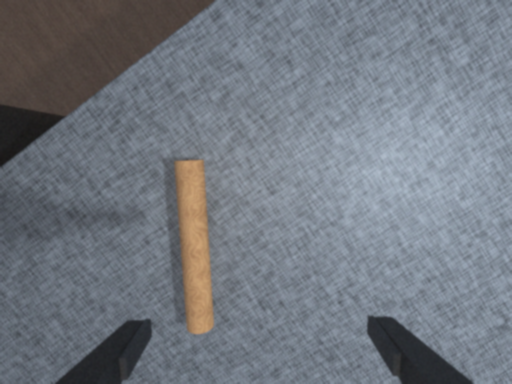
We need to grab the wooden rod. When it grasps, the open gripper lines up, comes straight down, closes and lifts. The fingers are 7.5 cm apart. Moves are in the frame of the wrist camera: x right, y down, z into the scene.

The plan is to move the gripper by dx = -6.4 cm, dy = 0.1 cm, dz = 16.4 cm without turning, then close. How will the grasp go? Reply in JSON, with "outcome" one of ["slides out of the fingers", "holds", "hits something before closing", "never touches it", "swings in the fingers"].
{"outcome": "holds"}

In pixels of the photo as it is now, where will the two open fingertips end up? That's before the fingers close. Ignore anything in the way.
(146, 244) and (228, 242)
